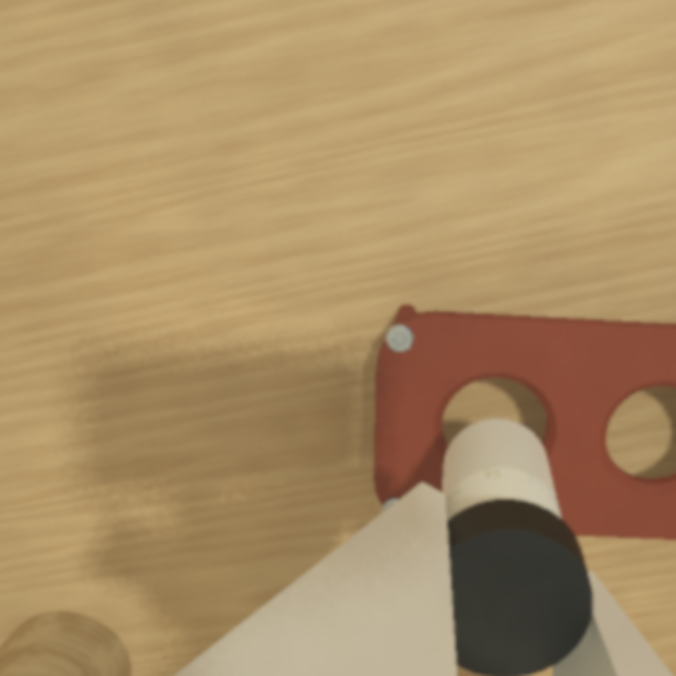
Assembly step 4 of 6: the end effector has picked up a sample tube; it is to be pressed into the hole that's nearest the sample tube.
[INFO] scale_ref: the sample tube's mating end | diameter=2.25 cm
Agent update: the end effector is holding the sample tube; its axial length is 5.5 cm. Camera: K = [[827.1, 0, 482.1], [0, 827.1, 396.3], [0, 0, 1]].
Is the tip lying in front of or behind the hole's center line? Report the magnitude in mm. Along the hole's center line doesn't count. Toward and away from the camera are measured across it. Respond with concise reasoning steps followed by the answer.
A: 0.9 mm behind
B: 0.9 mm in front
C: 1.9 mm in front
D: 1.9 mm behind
Tip at [495, 465], hole at [495, 431]
Gap along the axis ≈ 17.9 mm
Pushed straight in, it lands at [492, 435]
Its miss has a component of 3.6 px away from the viewer
Scale that way ≈ 3.9 px/mm
Offset = 3.6 / 3.9 = 0.9 mm
So: A
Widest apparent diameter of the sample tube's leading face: 92 px
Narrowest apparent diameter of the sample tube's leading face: 84 px
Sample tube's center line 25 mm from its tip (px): [500, 518]
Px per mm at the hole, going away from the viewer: 3.9
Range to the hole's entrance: 19.7 cm
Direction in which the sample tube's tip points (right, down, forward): [-0.02, -0.32, 0.95]
